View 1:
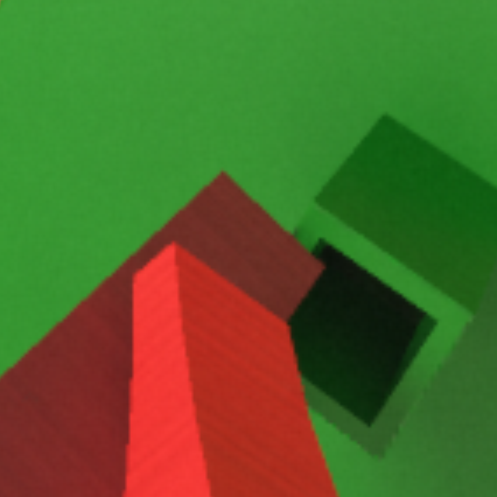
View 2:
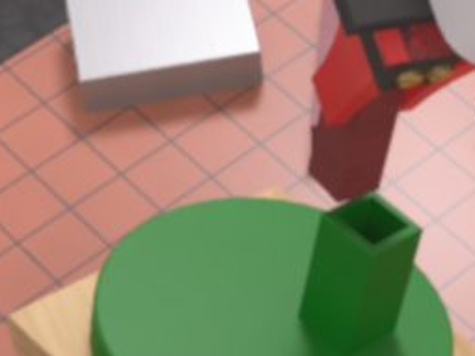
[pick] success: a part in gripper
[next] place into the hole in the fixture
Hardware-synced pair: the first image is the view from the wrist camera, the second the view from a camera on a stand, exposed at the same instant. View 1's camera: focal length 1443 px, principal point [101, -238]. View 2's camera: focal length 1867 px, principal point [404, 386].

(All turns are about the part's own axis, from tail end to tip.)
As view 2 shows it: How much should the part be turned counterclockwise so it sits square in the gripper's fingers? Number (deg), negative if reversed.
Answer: -7
